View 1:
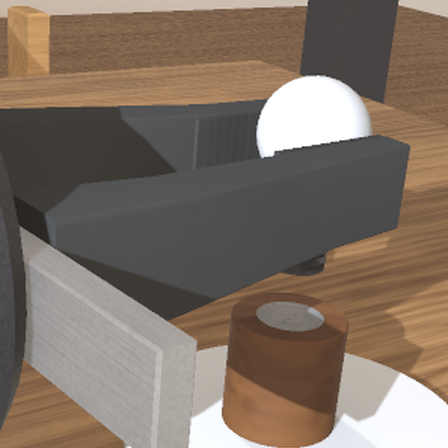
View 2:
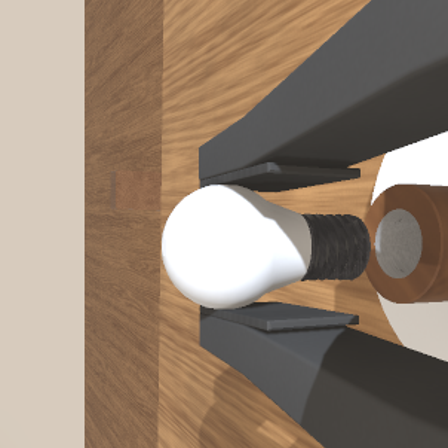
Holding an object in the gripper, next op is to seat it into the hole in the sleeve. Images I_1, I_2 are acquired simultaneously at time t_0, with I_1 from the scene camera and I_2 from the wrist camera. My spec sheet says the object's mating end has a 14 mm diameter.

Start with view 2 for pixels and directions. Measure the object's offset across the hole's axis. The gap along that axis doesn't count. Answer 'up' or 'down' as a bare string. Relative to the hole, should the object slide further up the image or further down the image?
up

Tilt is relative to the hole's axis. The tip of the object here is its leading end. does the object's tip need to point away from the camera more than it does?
yes

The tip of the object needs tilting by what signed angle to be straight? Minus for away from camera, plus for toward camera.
-3°
